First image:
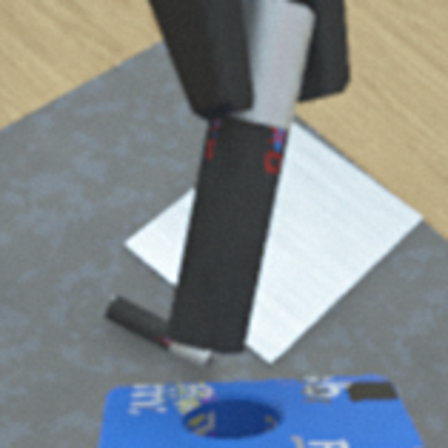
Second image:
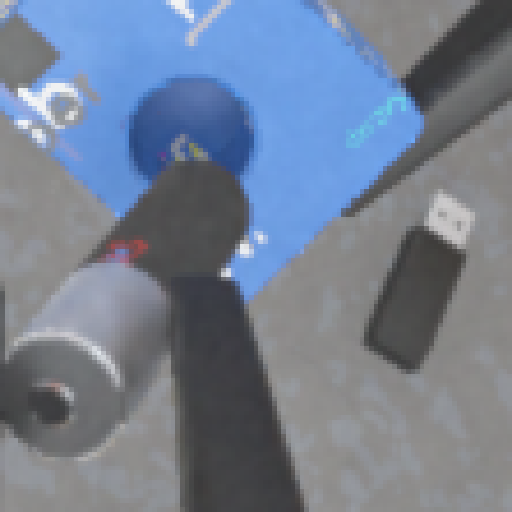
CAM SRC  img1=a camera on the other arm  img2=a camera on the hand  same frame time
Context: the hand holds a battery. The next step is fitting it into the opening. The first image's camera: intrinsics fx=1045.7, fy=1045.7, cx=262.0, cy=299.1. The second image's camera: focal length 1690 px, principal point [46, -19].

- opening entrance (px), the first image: [231, 415]
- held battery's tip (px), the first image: [204, 346]
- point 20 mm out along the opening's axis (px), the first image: [227, 266]
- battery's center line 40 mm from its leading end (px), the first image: [267, 36]
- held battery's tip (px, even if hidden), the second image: [200, 209]
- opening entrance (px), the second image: [192, 141]
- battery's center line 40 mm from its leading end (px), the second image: [73, 377]
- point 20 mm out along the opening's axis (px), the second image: [206, 208]
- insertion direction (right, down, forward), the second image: [0.02, -0.21, 0.98]
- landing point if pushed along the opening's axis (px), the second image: [194, 180]
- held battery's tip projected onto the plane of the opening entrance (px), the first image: [206, 406]

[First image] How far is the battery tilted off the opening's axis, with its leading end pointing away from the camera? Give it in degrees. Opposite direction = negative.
-13

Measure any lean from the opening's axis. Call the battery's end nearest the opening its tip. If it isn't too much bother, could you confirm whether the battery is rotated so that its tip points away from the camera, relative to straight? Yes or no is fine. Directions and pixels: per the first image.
No

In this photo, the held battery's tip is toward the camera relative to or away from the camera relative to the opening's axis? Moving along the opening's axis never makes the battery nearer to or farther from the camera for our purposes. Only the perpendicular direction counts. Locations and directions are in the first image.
away

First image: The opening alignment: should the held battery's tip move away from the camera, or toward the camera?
toward

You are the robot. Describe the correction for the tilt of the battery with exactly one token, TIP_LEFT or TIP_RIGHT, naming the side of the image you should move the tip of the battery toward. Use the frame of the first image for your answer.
TIP_RIGHT

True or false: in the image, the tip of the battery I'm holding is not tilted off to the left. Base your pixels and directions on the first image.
False
